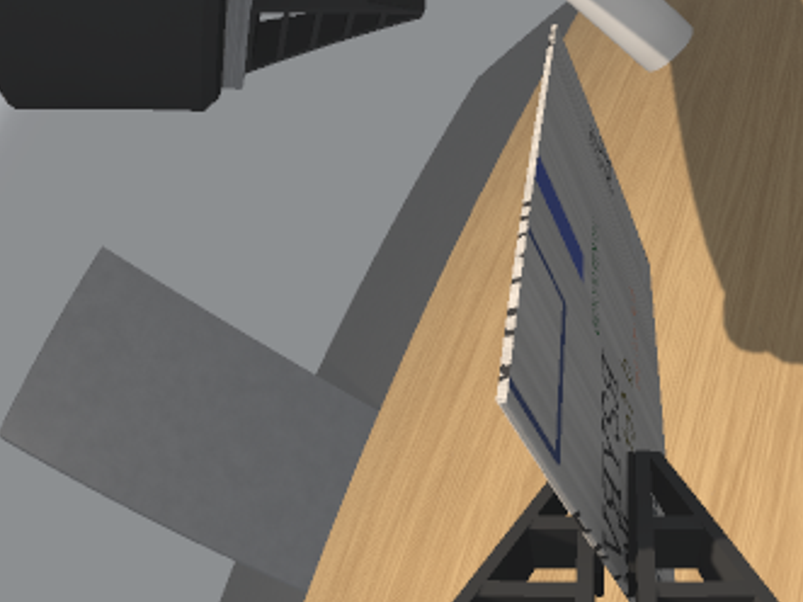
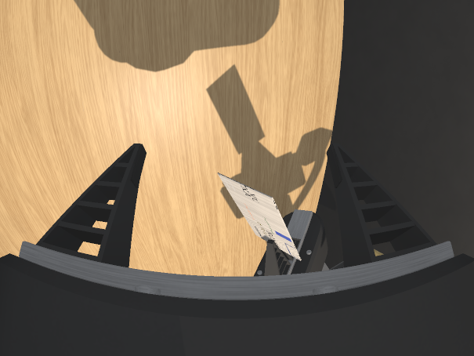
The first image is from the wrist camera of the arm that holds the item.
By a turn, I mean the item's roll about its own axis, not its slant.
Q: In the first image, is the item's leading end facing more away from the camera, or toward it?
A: away
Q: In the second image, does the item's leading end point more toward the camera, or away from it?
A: toward
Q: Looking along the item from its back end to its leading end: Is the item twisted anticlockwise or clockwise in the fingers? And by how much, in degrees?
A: 18° anticlockwise
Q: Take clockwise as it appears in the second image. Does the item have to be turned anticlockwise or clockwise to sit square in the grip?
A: anticlockwise
